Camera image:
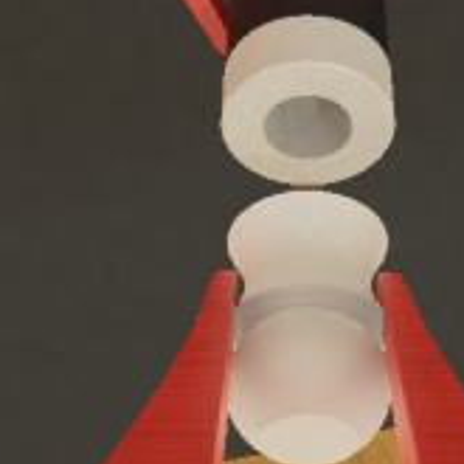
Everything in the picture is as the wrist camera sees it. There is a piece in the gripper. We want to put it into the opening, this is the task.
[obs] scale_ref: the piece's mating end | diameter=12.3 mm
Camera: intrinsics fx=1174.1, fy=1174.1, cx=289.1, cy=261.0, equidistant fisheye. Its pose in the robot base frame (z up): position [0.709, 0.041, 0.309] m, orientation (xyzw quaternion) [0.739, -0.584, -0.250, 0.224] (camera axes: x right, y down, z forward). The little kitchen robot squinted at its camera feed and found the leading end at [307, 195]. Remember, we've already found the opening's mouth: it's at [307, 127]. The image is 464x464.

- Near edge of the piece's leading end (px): [307, 183]
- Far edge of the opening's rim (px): [308, 159]
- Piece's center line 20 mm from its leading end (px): [307, 306]
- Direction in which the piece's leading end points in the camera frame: [0.01, -0.78, 0.63]
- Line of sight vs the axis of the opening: 45°
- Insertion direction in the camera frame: [0.01, -0.78, 0.63]
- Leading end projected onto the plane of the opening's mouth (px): [307, 157]
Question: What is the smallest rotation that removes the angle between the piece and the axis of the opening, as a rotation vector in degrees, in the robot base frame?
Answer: [0, 0, 0]
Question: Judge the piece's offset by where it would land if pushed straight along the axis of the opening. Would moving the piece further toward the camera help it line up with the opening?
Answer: Yes
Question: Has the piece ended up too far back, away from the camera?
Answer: Yes
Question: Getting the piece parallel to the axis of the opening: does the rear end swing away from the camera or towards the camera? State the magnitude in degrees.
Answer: 0°
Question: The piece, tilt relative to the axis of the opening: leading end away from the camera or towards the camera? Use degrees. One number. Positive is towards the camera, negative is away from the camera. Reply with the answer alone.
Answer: 0
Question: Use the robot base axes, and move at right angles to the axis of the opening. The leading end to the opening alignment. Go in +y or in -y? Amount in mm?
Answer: 1.0 mm +y
